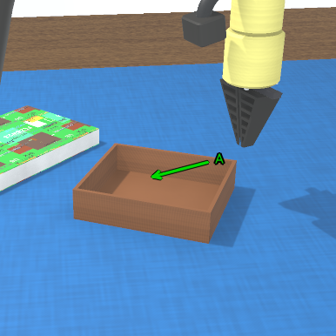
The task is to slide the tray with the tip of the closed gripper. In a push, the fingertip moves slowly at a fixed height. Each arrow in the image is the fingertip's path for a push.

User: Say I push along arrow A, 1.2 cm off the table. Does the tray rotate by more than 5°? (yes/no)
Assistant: yes

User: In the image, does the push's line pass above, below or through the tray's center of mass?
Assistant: Above it

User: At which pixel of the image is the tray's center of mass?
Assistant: (157, 194)

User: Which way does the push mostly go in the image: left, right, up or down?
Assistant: left

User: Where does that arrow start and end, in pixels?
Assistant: From (207, 162) to (153, 176)
